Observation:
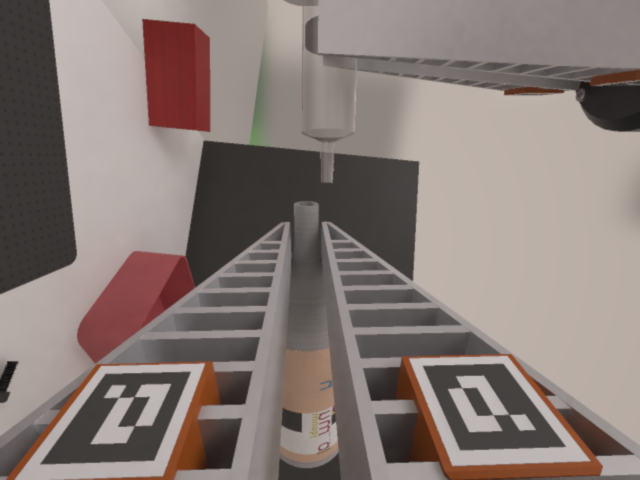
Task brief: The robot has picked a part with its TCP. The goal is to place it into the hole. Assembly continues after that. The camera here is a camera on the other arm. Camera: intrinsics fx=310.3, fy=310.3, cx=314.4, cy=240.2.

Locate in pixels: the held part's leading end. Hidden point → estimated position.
[326, 182]

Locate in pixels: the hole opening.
[306, 204]

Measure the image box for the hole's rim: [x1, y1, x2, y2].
[298, 202, 314, 205]

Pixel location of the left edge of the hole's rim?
[298, 204]

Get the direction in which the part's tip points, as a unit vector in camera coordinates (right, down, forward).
[-0.02, 0.99, 0.17]

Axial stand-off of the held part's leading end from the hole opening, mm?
8.3 mm

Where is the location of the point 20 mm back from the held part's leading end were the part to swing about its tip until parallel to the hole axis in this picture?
[327, 127]

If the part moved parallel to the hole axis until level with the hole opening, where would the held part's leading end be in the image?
[326, 203]

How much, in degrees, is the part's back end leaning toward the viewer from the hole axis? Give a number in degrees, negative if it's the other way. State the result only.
-10

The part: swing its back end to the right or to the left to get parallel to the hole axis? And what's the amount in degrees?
1° left
